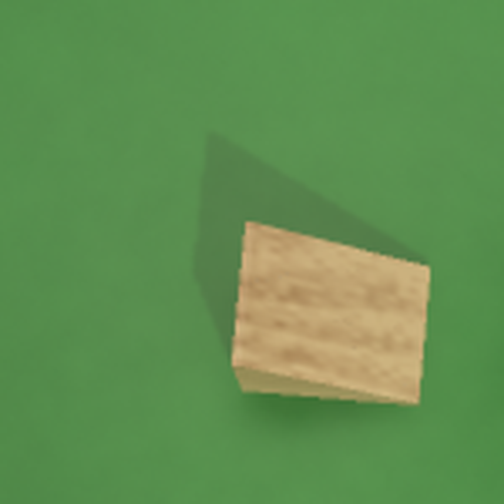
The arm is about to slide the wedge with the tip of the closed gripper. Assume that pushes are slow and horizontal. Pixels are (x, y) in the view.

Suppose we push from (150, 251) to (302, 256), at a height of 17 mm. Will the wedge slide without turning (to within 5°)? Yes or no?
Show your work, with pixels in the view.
In the view, it goes mostly right.
The center of mass is at (310, 318). Projected to the push's height, it's at (309, 311).
The push's line passes above the center of mass.
Pushing right, above the center of mass, turns it clockwise.
Answer: No
